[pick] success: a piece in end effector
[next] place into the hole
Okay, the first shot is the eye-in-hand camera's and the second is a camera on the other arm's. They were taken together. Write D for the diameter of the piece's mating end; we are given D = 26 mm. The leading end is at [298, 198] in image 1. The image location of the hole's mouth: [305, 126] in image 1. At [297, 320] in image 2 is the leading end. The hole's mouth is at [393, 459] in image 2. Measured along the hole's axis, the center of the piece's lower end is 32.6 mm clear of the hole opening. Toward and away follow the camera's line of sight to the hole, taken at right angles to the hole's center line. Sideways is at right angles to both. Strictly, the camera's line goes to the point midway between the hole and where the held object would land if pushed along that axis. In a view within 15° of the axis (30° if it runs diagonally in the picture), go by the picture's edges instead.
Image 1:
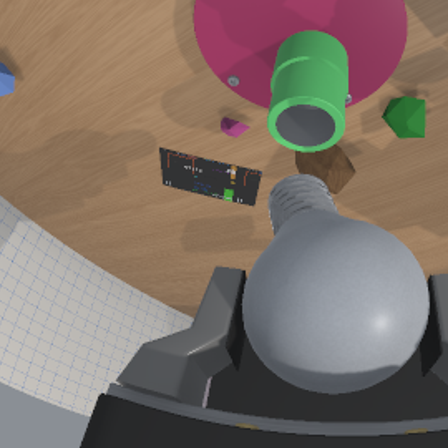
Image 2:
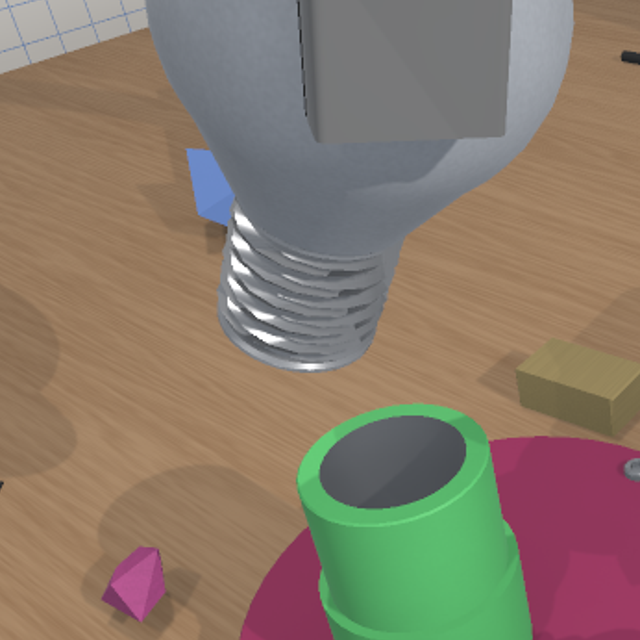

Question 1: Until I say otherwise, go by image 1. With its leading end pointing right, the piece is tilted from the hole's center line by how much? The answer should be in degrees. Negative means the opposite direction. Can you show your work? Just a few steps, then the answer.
Leading end at [298, 198]
50 mm back along its center line: [328, 286]
If it were straight, that would be at [285, 314]
The difference has a component of 38.3 px right
At about 3.12 px/mm, that's 38.3 / 3.12 = 12.3 mm
Its back end leans asin(12.3 / 50) = 14° that way, so its leading end points left
=> -14

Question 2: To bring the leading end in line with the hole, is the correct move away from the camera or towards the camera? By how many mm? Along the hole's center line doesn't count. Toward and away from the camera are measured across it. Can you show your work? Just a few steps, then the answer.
Image 1: leading end at [298, 198], hole at [305, 126]
Image 2: leading end at [297, 320], hole at [393, 459]
Let g be the gap along the axis, d the offset away from image 1's camera, and s the offset to the right in image 1
s ≈ 0.0 mm
In image 1 it looks 30.0 mm out along the axis: 0.71 g + 0.7 d = 30.0
In image 2 it looks -9.6 mm across the axis (right is positive): -1.0 d - 0.04 s = -9.6
Solving: g = 32.8 mm, d = 9.6 mm
=> towards, 9.6 mm

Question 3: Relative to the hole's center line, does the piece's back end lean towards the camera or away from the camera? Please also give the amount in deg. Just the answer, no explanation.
towards, 22°
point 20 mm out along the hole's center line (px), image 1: [302, 160]
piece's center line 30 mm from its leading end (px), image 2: [330, 176]
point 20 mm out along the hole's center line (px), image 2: [371, 370]
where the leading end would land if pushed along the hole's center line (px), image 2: [340, 471]
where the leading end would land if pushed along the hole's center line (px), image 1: [304, 141]

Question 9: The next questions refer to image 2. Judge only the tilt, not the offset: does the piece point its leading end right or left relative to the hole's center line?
left

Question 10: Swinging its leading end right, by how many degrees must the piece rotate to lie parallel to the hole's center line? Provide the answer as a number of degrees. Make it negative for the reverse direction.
20
